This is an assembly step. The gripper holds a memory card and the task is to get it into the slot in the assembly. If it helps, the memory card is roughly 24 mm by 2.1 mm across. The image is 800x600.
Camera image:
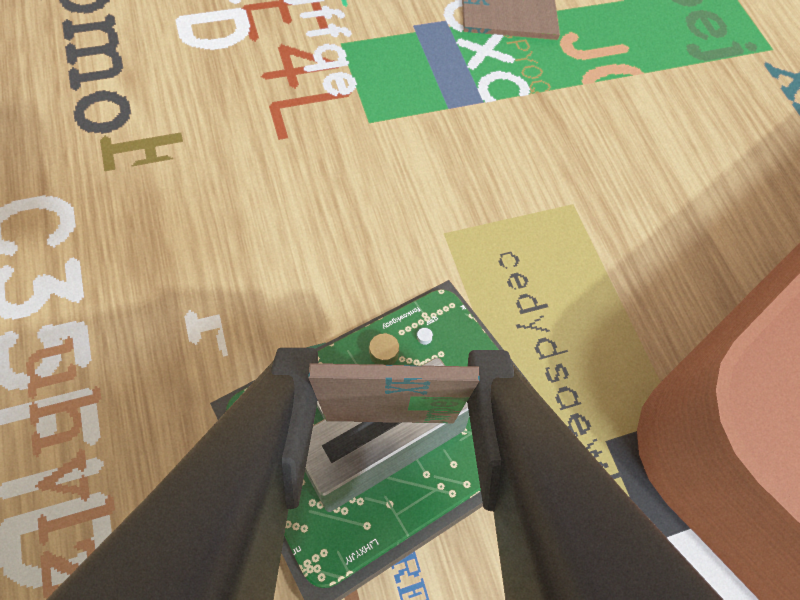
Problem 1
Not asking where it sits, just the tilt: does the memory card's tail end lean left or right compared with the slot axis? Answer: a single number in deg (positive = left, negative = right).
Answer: -1
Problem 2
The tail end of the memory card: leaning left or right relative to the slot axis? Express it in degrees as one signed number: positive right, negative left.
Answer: +1
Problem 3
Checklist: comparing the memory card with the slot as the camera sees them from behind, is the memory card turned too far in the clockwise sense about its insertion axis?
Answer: Yes
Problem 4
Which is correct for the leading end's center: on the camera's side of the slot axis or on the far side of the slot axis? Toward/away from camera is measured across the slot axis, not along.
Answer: Camera's side
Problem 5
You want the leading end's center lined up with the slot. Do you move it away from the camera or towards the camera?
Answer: Away
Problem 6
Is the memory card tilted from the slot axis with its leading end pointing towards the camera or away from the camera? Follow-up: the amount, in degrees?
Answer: Away, 10 degrees
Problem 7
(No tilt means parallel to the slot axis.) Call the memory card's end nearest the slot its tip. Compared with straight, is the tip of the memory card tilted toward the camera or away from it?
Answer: The tip is tilted 10° away from the camera.
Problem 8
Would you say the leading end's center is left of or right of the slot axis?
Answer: Right
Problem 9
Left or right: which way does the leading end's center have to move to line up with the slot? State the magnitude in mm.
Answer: Left, 1.3 mm
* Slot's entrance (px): (383, 421)
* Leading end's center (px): (390, 417)
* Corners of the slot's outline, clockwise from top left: (321, 445), (432, 382), (443, 398), (331, 463)
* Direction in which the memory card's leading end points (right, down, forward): [-0.03, 0.38, 0.93]
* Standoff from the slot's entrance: 7.9 mm
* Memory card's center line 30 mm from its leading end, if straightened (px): (390, 343)
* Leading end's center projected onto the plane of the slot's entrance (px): (390, 431)
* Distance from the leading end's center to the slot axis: 2.4 mm
